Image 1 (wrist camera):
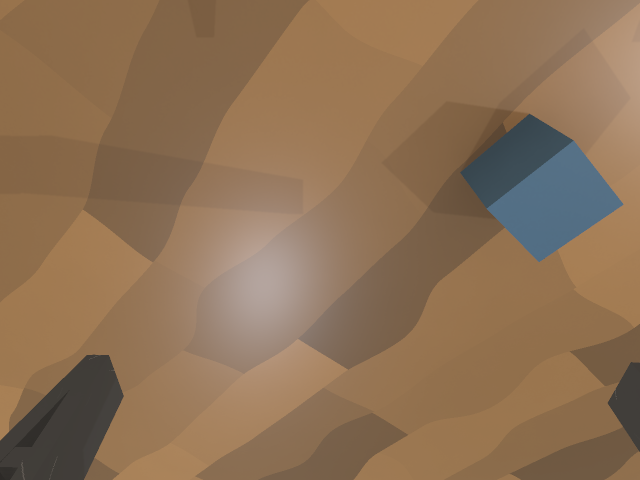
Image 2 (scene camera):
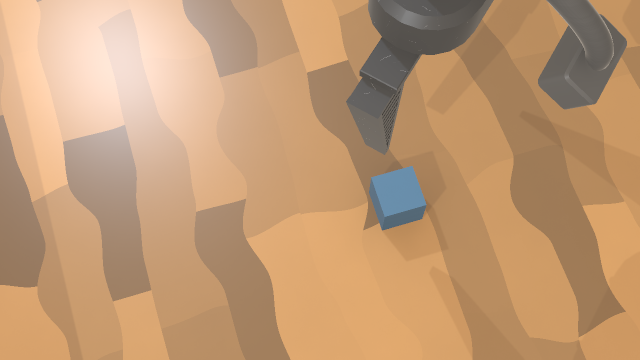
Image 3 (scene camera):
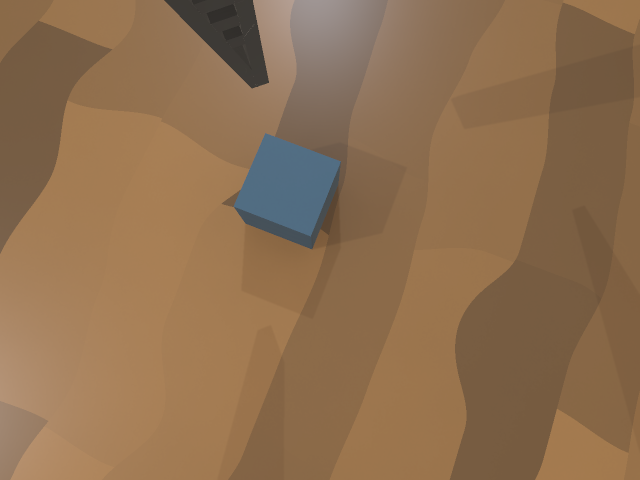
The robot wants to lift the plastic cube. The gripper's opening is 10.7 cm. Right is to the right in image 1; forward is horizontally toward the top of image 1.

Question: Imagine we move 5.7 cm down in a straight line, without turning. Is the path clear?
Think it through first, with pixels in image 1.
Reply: Path of the gripper's tip: (367, 379) to (352, 240)
Height above the table: 7.3 cm to 1.7 cm
After 4.6 cm, a finger hits the plastic cube at (542, 259).
Answer: No.
